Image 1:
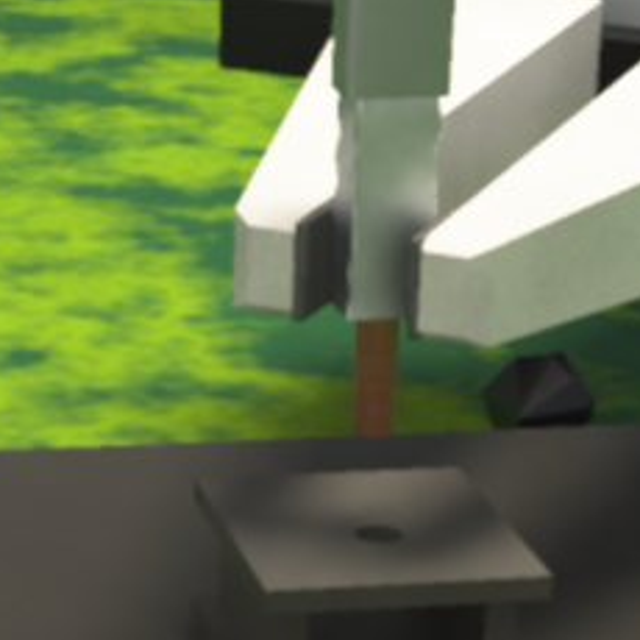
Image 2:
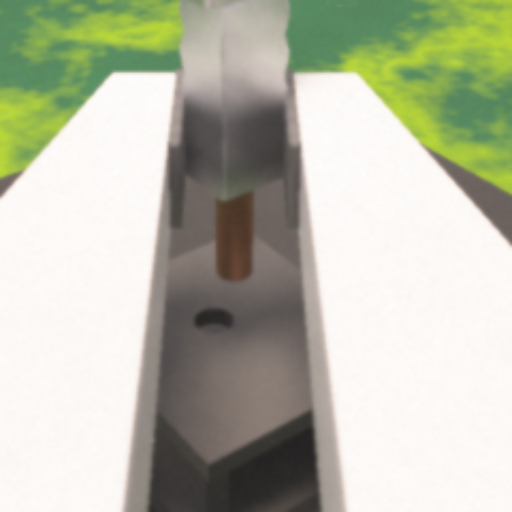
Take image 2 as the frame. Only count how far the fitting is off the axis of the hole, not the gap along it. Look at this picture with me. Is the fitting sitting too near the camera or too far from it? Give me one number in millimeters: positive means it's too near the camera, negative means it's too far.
+3.1 mm
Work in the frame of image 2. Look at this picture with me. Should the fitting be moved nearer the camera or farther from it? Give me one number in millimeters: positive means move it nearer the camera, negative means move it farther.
-3.1 mm
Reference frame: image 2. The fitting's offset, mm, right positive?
2.3 mm
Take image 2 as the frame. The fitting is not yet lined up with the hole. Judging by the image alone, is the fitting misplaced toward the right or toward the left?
Toward the right
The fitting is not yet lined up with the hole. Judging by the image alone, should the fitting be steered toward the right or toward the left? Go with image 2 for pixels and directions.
Toward the left
